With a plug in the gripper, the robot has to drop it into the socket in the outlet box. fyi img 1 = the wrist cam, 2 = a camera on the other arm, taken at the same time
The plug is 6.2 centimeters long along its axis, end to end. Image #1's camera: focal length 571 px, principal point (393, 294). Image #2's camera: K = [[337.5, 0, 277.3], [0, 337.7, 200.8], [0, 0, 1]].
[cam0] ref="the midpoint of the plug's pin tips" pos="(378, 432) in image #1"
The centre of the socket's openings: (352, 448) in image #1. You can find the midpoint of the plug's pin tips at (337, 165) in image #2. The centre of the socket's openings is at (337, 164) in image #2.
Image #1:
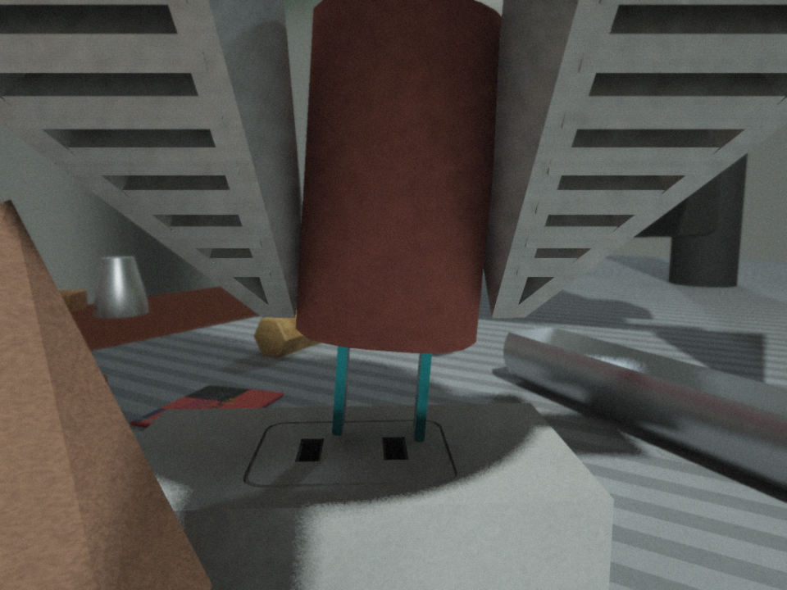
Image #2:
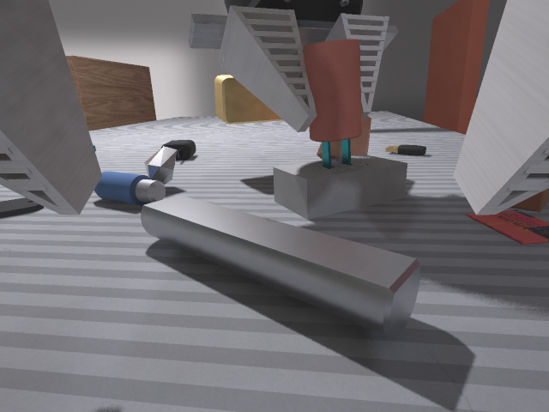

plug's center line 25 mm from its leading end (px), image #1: (390, 276)
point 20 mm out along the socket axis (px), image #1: (350, 318)
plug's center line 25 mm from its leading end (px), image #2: (334, 119)
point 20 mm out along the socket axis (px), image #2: (338, 129)
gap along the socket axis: 0.7 mm
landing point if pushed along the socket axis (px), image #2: (336, 167)
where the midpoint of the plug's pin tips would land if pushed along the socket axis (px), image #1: (378, 436)
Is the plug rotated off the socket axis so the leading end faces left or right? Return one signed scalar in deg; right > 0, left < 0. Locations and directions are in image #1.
-4.6
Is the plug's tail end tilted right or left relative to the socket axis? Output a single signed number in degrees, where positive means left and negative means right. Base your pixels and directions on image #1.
-4.6
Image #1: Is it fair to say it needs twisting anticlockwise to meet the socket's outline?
Yes
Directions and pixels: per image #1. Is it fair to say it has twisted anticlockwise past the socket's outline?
No
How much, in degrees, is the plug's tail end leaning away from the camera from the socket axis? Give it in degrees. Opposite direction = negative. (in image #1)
0.1
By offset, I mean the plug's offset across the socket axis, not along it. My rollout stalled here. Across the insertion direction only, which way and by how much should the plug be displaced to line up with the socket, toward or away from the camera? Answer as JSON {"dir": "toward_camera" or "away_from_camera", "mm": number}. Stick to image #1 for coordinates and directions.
{"dir": "toward_camera", "mm": 4.6}
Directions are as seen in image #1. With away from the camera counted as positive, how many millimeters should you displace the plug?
-4.6 mm
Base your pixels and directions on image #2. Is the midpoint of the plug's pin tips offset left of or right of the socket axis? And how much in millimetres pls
0.4 mm left
